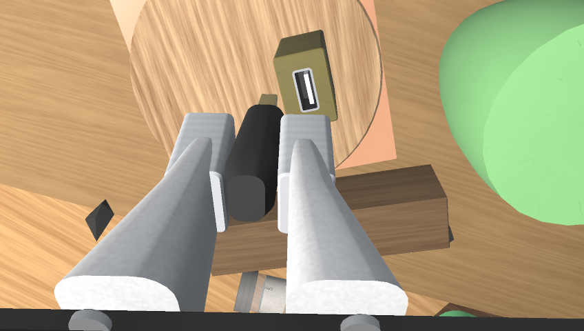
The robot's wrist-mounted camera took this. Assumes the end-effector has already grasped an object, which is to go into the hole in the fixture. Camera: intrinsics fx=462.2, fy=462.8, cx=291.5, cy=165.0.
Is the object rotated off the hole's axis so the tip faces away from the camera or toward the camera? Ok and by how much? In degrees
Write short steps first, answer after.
Tip at (269,114)
30 mm back along its center line: (257,158)
If it were straight, that would be at (257,159)
The difference has a component of 0.5 px toward the camera
At about 4.0 px/mm, that's 0.5 / 4.0 = 0.1 mm
Its tail end leans asin(0.1 / 30) = 0° that way
Answer: 0 degrees

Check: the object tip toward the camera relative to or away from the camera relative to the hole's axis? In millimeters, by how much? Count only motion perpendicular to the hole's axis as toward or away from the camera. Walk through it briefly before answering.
Tip at (269,114), hole at (306,90)
Gap along the axis ≈ 13.9 mm
Pushed straight in, it lands at (273,99)
Its miss has a component of 14.2 px away from the camera
Scale that way ≈ 3.13 px/mm
Offset = 14.2 / 3.13 = 4.5 mm
Answer: 4.5 mm away

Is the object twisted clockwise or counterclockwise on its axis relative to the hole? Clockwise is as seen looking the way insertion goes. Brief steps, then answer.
Across its tip, its midline runs from (261,114) to (277,114)
Matched to the hole, that would run from (261,115) to (277,112)
So it's rolled about 14° clockwise
Answer: clockwise

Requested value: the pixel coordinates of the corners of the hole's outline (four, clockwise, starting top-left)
(294,73), (309,69), (317,107), (302,110)

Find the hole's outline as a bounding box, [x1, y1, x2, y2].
[294, 69, 317, 110]

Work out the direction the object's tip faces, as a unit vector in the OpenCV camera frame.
[0.05, -0.43, 0.90]

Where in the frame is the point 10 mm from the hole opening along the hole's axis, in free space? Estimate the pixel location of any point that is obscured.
(305,100)

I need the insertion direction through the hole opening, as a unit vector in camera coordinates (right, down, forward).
[0.05, -0.44, 0.90]
